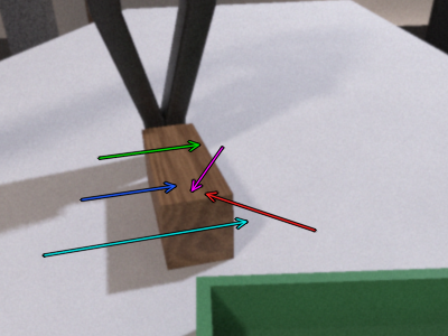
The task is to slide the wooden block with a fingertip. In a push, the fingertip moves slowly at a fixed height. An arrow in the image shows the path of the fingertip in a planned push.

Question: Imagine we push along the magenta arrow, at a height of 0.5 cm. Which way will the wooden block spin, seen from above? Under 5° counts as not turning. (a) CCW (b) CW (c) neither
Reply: a
